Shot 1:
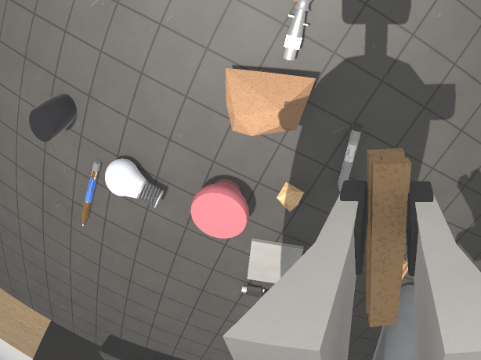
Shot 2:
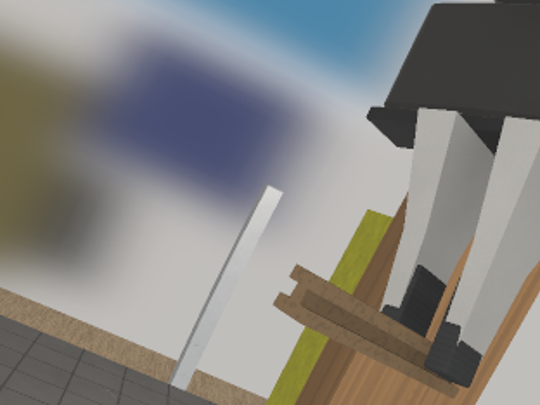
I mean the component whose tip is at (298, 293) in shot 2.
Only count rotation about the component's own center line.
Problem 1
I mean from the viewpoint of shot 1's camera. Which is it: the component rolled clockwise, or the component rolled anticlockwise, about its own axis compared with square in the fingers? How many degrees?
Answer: 12° anticlockwise
